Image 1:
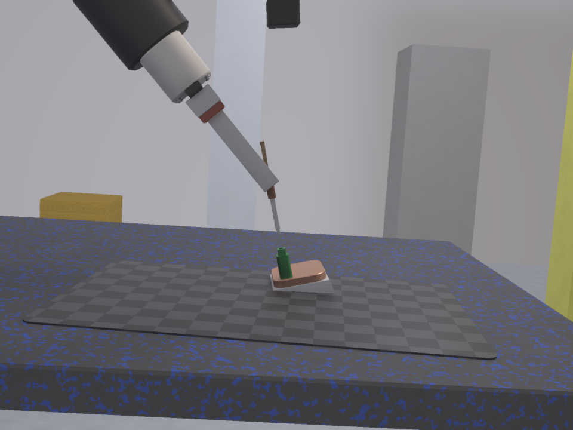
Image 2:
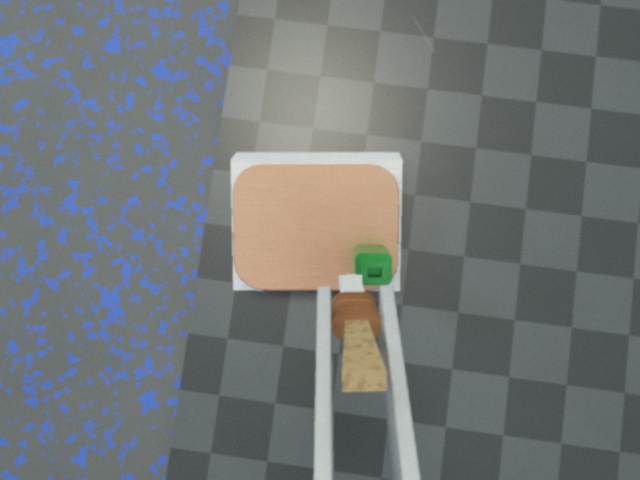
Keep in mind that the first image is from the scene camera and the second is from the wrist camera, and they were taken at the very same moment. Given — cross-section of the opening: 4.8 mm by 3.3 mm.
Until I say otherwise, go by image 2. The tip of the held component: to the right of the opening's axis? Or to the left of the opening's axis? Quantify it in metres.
Left, 0.0085 m
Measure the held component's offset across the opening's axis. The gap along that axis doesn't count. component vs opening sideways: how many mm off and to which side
8.5 mm, left
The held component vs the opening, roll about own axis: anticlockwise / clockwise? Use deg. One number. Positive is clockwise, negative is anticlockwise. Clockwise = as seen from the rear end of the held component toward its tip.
-1.6
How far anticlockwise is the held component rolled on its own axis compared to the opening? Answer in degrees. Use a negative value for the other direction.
1.6
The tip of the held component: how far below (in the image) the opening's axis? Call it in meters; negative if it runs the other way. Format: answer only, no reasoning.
-0.0003
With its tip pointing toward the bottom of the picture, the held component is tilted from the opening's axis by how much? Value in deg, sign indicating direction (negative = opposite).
0.0
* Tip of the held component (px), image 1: (278,234)
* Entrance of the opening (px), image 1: (281,248)
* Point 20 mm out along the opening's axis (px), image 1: (277,226)
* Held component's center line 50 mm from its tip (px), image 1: (268,179)
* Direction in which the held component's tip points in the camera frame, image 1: [0.17, 0.97, 0.14]
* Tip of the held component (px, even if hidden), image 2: (350,278)
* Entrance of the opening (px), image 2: (374,272)
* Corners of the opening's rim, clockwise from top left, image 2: (367,267), (382,267), (382,277), (367,277)
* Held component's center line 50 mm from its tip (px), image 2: (356,323)
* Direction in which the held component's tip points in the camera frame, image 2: [0.02, -0.14, 0.99]
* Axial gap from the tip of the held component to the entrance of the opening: 0.0119 m
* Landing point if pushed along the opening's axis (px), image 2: (349,271)
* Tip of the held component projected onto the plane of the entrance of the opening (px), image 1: (280,246)
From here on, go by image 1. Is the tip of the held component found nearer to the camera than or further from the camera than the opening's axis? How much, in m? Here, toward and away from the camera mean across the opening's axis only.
Further, 0.0085 m
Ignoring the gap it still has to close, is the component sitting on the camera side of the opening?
No
